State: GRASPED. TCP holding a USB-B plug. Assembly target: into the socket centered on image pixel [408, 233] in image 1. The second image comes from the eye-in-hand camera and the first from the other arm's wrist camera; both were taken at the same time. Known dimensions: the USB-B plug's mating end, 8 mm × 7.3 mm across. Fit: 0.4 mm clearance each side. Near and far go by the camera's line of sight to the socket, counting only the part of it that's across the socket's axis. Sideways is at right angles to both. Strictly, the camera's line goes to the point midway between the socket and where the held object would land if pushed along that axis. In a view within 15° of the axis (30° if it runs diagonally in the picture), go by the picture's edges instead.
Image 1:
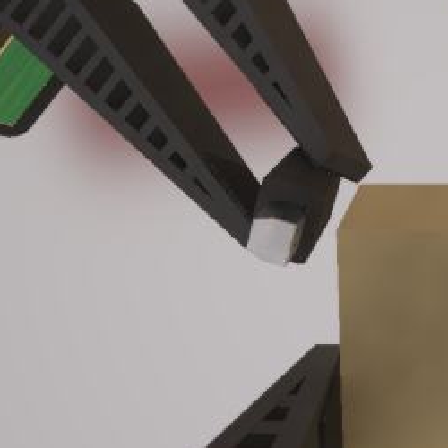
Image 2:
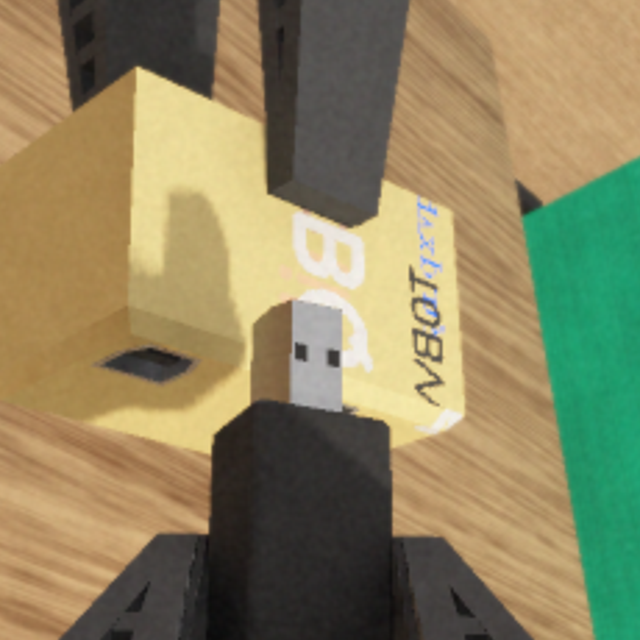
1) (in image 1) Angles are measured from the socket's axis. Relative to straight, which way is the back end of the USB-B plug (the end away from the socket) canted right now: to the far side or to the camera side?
Camera side

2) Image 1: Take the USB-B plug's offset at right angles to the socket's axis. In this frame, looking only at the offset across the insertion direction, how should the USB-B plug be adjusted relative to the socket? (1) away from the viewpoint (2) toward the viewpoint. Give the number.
2

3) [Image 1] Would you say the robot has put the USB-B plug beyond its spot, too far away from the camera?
Yes

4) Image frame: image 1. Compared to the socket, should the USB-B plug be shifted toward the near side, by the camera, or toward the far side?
Toward the near side, 12.1 mm.

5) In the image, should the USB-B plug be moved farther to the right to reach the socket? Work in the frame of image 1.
Yes

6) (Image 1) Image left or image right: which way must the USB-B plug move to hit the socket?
Image right
